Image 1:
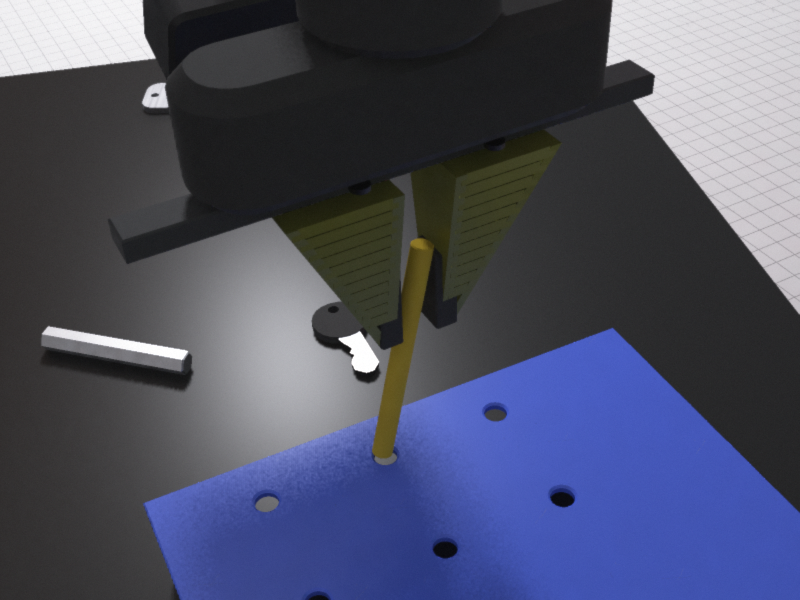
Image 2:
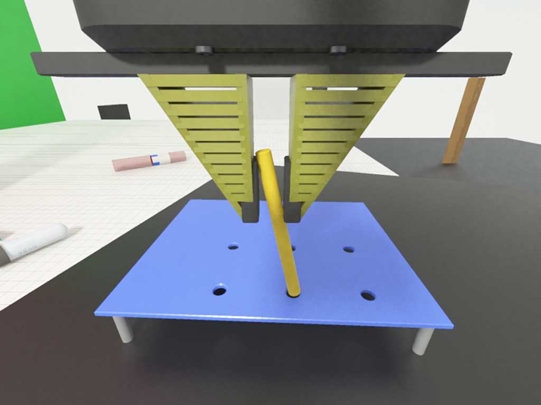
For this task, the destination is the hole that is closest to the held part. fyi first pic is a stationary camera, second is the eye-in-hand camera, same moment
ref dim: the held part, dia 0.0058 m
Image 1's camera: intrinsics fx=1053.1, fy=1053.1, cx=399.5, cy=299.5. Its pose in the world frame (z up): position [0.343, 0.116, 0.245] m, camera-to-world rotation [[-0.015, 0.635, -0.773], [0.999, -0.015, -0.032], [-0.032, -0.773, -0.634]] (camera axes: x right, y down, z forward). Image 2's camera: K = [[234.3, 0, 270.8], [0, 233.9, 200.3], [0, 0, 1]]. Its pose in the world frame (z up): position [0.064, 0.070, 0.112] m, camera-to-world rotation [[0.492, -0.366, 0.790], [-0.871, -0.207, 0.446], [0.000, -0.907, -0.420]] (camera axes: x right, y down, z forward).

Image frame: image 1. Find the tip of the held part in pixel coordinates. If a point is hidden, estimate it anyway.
(382,452)

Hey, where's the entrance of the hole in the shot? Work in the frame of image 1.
(385,454)

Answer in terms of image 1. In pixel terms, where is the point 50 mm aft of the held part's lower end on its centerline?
(410,306)

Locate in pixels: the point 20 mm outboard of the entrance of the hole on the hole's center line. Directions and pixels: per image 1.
(382,403)

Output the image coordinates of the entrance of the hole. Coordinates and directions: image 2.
(292,291)

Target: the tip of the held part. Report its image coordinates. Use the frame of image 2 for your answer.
(294,291)

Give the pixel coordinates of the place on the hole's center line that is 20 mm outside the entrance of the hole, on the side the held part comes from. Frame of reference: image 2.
(294,258)

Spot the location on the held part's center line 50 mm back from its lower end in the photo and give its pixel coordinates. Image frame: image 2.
(273,197)

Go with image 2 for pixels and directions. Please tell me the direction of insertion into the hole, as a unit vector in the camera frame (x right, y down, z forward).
[0.00, 0.91, 0.42]

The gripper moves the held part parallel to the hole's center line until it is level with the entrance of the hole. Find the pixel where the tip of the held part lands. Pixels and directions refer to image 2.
(294,292)

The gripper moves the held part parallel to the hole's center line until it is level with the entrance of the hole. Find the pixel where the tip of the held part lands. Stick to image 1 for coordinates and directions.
(382,453)

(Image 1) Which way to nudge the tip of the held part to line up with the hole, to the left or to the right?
Right

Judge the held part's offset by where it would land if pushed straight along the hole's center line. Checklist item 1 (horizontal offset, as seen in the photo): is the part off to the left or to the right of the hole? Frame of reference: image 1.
Left
